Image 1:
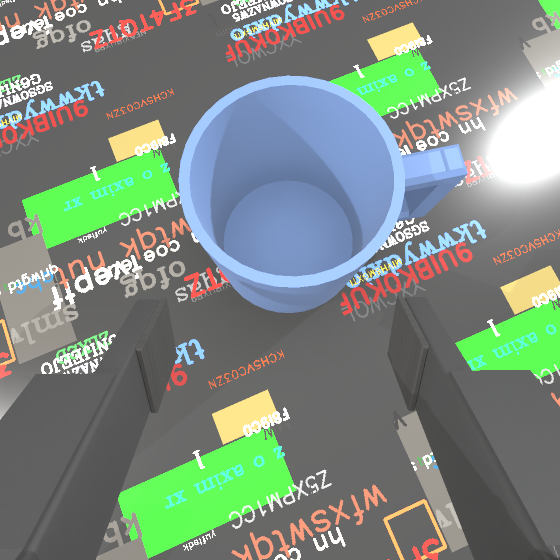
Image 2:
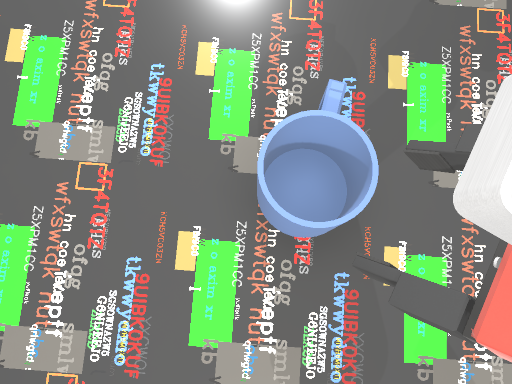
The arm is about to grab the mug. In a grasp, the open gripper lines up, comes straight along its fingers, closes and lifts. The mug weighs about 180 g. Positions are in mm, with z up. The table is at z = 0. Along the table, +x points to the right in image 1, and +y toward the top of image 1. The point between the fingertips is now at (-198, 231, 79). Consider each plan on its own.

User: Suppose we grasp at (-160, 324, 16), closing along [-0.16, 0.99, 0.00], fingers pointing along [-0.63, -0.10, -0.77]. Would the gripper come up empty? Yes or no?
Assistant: Yes

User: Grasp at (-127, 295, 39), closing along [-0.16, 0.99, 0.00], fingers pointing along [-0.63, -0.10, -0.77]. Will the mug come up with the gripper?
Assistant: Yes

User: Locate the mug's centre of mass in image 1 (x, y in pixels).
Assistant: (302, 219)

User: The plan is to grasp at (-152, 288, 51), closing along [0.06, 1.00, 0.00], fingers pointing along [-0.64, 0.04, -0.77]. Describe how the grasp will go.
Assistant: It's held firmly, and lifts cleanly.

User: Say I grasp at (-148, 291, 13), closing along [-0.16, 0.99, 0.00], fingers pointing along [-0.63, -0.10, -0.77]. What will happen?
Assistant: It's held firmly, and lifts cleanly.

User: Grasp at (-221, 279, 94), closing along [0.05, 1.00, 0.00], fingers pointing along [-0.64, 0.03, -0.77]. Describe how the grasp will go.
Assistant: The fingers miss it, and close on air.
